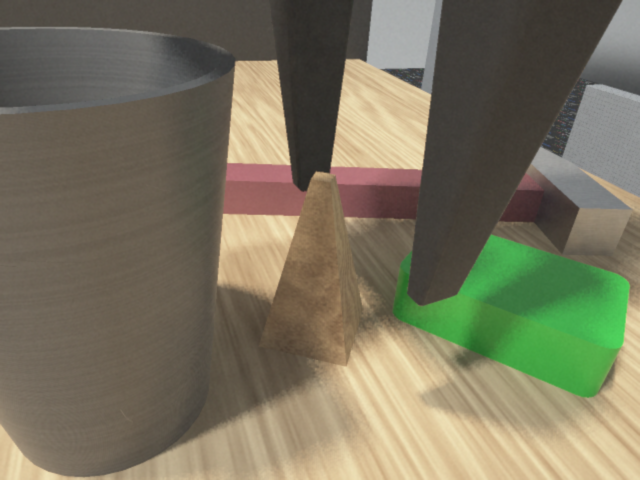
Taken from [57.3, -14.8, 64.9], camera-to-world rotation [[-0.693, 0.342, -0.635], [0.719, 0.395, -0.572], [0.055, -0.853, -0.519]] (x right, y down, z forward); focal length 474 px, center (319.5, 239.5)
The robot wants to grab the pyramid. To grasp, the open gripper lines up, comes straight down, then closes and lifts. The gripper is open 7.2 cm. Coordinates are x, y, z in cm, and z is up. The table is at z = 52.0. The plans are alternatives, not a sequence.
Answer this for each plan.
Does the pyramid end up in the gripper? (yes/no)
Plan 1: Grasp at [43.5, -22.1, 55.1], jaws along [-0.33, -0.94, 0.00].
no
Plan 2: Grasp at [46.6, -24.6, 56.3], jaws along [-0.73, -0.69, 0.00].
yes
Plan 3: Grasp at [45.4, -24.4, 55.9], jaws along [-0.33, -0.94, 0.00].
no
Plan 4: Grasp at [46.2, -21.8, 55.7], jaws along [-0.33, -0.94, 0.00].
no
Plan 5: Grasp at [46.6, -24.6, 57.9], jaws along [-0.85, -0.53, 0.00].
yes
